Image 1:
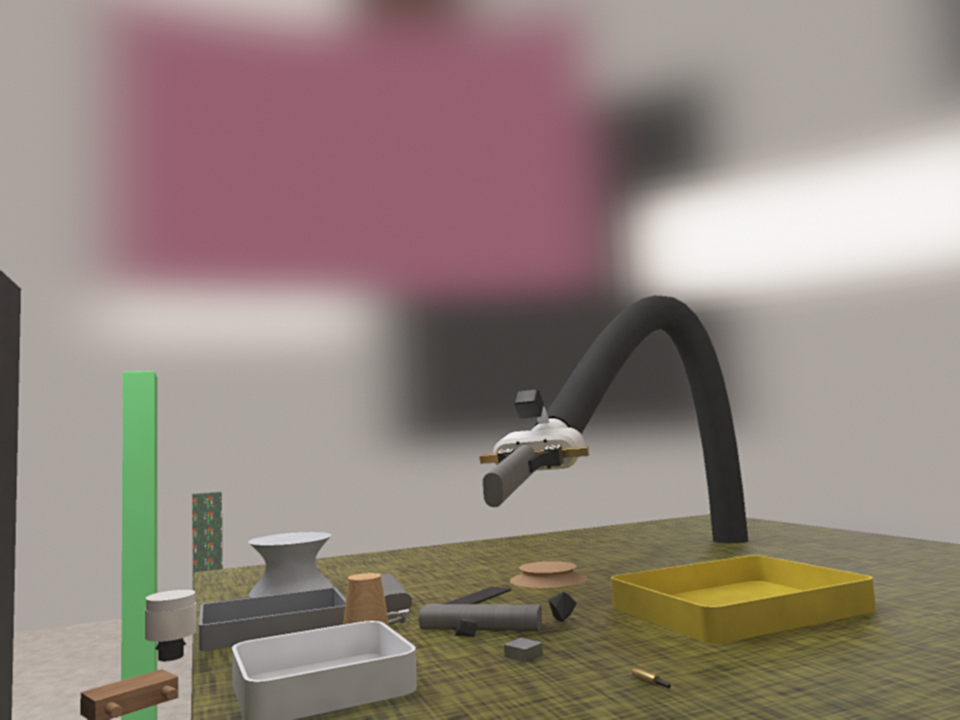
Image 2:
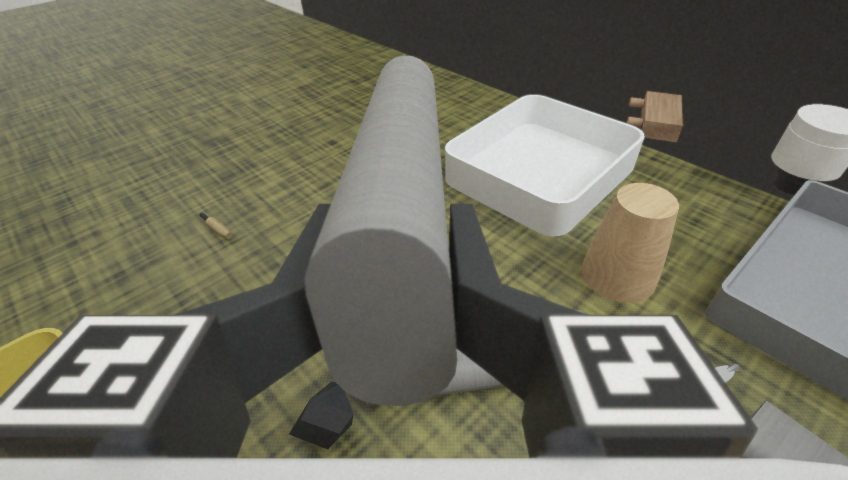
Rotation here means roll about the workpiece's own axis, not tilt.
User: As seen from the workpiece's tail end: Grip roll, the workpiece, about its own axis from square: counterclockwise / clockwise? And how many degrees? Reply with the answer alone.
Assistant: 5.4° counterclockwise
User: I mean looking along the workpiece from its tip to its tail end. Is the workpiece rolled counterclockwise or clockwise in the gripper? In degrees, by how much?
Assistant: 5.4° clockwise
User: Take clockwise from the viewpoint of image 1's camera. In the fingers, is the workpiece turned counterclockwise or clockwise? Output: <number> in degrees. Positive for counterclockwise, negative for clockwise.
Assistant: -5.4
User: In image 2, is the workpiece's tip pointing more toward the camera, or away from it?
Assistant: Away
